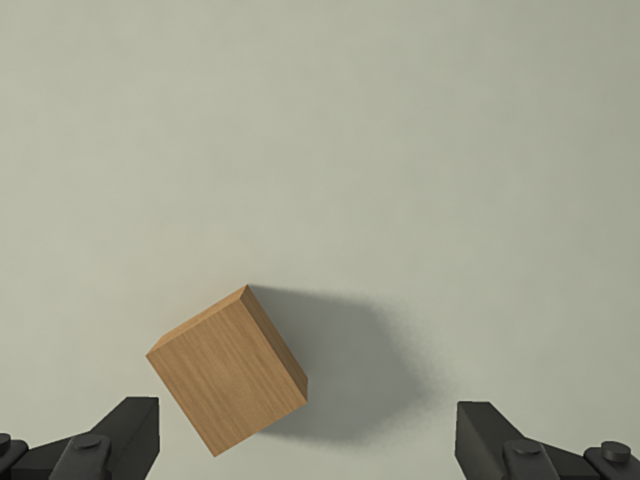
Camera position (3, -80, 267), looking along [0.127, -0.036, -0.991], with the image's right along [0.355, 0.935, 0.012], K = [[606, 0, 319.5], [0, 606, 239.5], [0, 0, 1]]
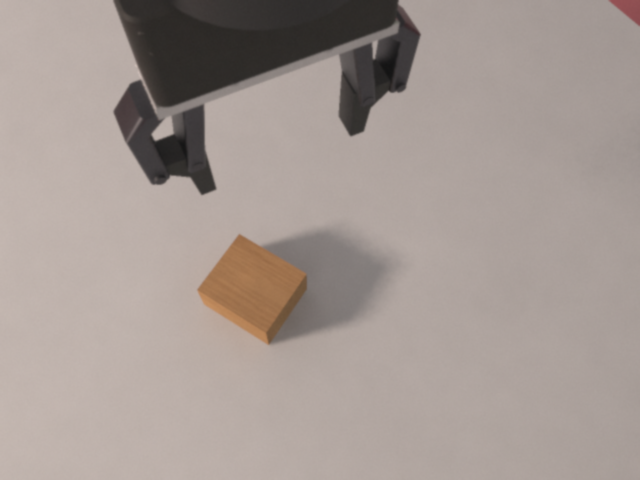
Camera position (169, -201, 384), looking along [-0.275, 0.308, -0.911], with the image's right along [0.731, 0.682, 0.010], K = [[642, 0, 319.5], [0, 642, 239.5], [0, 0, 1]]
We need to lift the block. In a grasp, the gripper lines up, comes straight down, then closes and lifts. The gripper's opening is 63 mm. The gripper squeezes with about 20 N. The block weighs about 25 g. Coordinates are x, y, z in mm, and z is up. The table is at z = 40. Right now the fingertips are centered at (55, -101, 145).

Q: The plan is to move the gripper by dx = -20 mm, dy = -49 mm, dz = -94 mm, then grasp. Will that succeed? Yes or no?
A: No

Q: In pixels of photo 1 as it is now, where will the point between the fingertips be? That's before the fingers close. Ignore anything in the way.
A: (164, 311)

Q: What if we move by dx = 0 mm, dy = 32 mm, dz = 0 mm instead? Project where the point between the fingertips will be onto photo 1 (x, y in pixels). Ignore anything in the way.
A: (448, 376)
